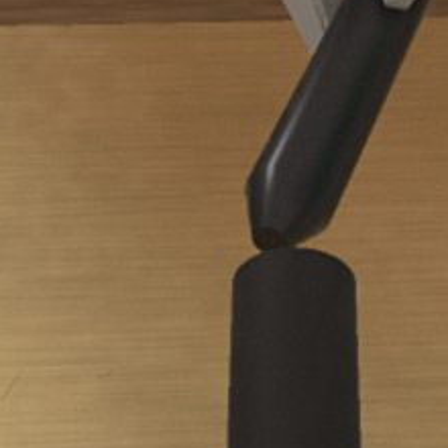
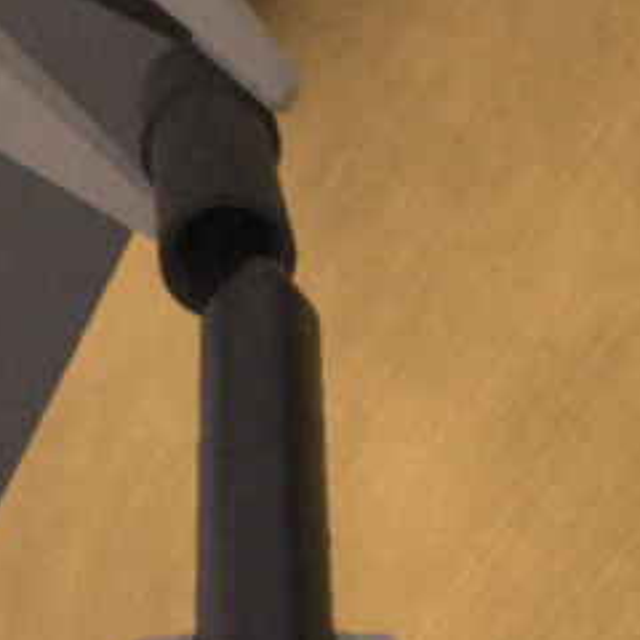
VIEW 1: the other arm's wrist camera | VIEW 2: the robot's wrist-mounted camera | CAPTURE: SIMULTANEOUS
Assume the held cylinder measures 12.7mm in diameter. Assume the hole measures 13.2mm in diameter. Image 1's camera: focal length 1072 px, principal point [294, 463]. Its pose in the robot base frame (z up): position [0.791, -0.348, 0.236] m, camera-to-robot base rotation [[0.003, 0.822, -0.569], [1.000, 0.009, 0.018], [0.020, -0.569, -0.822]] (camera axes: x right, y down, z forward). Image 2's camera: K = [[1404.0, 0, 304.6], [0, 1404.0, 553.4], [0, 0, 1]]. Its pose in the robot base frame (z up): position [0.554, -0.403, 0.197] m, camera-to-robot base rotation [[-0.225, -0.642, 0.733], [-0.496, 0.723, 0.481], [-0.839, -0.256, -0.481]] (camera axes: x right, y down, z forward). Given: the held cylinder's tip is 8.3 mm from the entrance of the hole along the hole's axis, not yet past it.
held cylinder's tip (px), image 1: [269, 241]
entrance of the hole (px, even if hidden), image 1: [294, 286]
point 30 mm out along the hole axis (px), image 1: [294, 111]
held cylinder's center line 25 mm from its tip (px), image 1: [327, 123]
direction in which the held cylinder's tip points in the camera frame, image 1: [-0.32, 0.79, -0.52]
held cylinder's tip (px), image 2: [259, 274]
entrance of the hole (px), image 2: [228, 259]
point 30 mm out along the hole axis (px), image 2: [248, 394]
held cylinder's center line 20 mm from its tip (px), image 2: [261, 418]
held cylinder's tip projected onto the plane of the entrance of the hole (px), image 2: [253, 241]
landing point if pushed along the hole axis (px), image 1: [268, 293]
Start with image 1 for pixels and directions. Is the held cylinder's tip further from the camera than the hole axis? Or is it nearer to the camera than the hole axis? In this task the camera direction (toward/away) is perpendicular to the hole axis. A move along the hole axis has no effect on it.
further
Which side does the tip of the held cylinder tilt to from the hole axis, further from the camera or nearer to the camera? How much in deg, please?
6° nearer
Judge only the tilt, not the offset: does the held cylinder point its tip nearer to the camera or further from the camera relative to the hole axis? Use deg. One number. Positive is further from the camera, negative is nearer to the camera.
-6
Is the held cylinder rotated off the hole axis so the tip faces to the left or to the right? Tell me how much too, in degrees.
19° left
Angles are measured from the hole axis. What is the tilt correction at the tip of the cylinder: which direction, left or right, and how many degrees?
Right, 19°
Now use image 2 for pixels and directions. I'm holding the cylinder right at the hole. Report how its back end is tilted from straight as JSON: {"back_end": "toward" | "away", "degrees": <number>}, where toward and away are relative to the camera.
{"back_end": "away", "degrees": 19}
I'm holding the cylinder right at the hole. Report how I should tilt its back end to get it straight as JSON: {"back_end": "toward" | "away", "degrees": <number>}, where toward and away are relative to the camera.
{"back_end": "toward", "degrees": 19}
